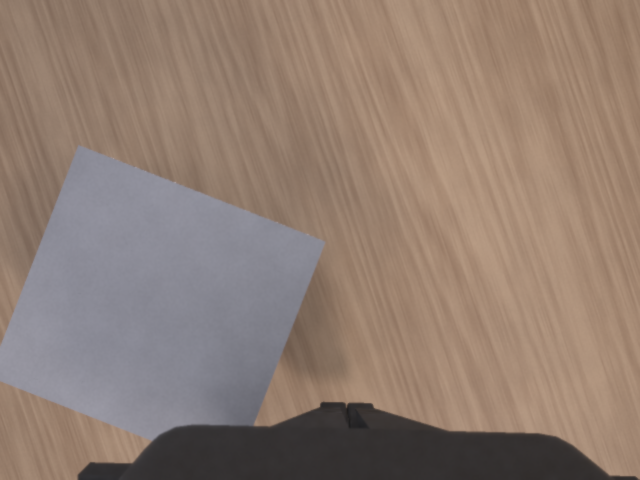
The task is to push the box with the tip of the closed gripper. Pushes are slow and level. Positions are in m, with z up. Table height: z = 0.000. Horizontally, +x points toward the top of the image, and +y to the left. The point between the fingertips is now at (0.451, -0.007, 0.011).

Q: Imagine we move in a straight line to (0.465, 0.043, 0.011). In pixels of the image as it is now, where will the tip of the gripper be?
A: (199, 370)

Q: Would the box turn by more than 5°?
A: Yes.

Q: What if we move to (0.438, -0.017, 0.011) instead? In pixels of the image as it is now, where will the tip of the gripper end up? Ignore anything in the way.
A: (374, 450)

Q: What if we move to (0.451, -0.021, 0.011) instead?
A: (384, 412)

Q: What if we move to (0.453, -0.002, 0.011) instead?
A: (332, 405)

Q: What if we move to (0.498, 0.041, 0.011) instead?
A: (207, 277)
